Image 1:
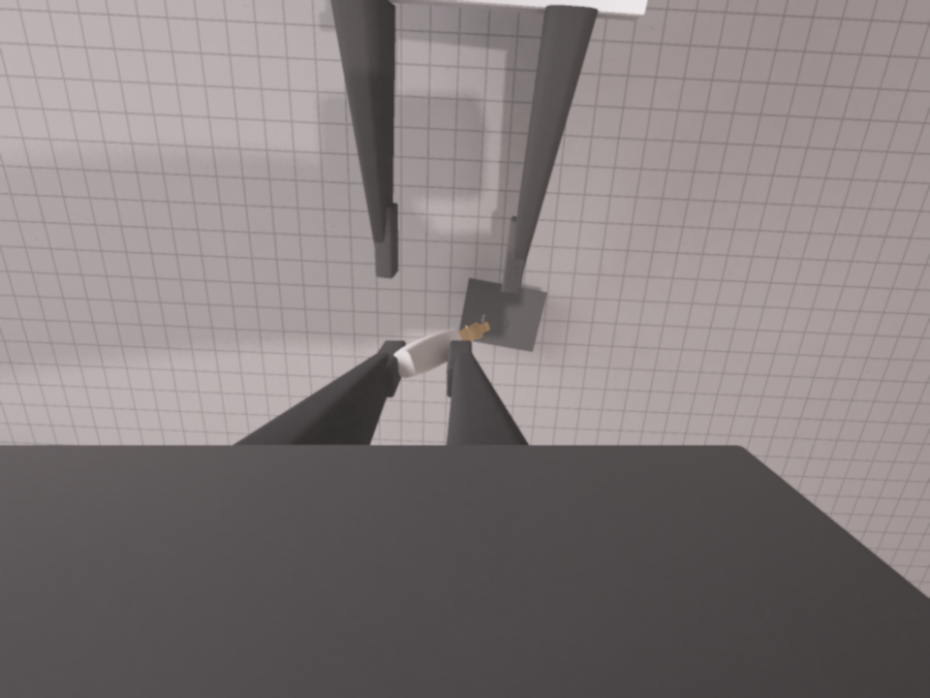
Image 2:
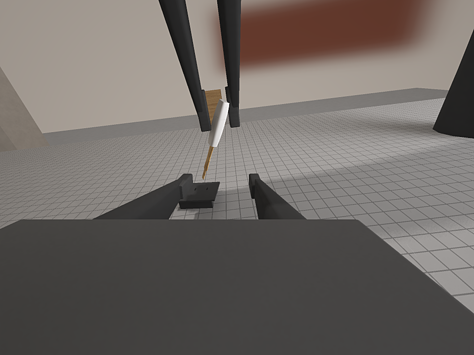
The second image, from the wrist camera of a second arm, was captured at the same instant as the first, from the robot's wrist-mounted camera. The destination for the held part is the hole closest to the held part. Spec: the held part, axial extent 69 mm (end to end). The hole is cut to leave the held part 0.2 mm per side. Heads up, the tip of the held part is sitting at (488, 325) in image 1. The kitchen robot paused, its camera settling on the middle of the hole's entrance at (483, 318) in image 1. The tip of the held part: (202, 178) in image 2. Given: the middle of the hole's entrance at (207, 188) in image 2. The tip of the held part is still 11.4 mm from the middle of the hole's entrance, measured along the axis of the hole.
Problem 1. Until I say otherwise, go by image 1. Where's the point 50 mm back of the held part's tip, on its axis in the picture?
(434, 350)
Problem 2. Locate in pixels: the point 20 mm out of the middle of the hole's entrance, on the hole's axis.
(485, 330)
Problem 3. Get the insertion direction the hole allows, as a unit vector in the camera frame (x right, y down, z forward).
[0.00, -0.31, 0.95]
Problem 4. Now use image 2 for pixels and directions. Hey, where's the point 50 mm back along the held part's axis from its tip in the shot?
(217, 126)
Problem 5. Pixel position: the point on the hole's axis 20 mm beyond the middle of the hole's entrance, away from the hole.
(202, 169)
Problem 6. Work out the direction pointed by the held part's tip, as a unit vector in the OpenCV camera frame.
[-0.31, 0.81, 0.49]
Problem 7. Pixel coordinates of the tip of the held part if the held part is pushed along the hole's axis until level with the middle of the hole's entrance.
(205, 188)
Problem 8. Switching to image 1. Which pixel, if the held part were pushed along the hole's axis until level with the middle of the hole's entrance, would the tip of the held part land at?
(486, 319)
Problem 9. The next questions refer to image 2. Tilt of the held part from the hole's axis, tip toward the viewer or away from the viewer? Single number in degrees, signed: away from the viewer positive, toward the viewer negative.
8.3
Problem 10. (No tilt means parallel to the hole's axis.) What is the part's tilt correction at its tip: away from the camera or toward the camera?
The tip needs 8.3° toward the camera.
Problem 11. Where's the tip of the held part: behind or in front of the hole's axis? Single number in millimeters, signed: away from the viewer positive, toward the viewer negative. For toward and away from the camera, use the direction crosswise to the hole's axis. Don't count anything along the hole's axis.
1
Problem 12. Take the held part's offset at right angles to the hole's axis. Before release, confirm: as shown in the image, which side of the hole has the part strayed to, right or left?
Left
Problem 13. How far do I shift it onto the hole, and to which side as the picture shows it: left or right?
2 mm to the right
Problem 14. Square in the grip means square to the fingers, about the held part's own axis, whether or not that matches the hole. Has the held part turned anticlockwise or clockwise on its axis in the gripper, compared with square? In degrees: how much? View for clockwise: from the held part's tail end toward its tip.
Unclear from this view: probably between 6.0 degrees anticlockwise and 37.0 degrees anticlockwise. I'd look again from closer, or from another side.
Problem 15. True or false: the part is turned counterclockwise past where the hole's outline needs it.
True
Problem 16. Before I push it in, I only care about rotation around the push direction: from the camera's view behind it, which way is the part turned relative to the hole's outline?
Counterclockwise
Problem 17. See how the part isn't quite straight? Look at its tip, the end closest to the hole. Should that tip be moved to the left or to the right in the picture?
Right
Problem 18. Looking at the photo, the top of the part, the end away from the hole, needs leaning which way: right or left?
left
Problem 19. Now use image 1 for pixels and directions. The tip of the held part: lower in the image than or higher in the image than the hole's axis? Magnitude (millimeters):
0 mm
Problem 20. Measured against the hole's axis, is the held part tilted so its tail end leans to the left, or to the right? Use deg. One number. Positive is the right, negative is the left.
-24.1
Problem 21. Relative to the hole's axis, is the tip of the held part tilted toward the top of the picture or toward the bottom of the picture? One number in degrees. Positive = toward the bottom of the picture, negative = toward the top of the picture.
4.1
